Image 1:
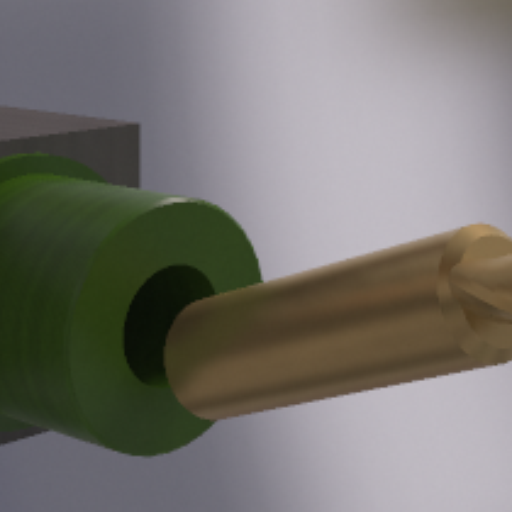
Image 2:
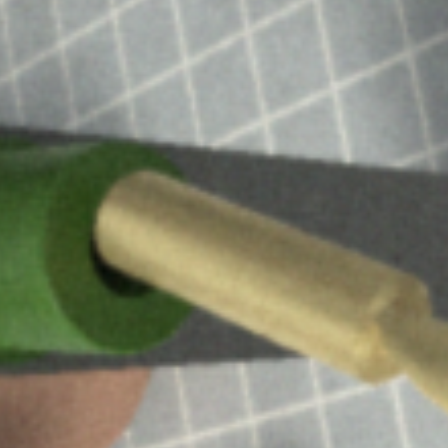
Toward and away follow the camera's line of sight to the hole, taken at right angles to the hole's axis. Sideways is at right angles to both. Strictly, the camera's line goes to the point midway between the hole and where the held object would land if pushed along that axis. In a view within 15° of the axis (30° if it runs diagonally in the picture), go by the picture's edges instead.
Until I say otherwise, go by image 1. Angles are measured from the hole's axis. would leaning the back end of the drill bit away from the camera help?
yes
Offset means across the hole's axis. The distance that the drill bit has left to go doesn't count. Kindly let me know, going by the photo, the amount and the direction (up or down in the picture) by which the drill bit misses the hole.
Down, 2.2 mm
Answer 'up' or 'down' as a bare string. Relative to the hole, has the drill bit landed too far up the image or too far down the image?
down
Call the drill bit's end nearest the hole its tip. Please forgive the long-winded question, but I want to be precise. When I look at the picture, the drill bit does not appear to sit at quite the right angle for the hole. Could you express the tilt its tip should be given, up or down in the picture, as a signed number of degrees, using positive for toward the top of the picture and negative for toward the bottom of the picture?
+16°
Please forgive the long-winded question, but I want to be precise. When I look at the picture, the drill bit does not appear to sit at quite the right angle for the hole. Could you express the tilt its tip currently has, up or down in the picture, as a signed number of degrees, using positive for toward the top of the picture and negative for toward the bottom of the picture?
-16°
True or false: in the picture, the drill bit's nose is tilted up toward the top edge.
False
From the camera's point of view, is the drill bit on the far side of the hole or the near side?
The far side
